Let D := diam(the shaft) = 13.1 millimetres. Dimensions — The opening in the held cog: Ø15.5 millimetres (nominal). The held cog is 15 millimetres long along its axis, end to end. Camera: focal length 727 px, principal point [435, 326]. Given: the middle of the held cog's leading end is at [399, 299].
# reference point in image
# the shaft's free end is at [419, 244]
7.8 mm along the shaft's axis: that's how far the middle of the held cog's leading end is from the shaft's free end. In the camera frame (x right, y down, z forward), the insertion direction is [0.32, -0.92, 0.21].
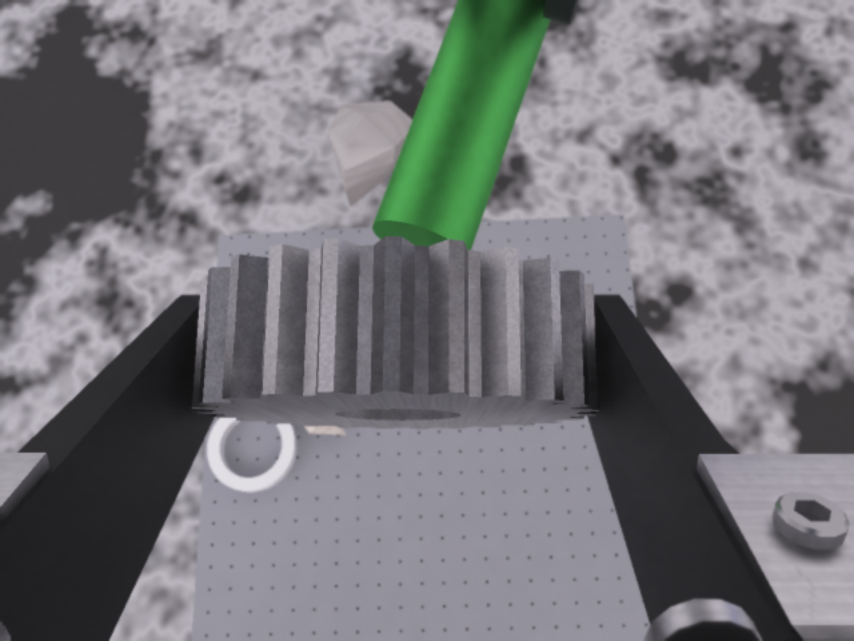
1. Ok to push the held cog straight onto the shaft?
No. Swing the held cog's back end 18° left, pivoting on its leading end. Then push it straight on.
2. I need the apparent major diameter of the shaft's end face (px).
101 px
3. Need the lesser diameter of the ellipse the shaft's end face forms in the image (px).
31 px
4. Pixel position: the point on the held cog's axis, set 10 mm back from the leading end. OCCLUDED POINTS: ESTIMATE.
[398, 377]
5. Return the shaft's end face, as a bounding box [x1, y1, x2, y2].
[372, 220, 467, 266]
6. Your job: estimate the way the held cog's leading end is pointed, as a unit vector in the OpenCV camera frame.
[0.00, -0.98, 0.21]
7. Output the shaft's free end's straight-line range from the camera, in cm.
9.5 cm
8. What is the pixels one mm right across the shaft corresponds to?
7.7
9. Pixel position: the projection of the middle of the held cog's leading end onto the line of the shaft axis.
[400, 299]
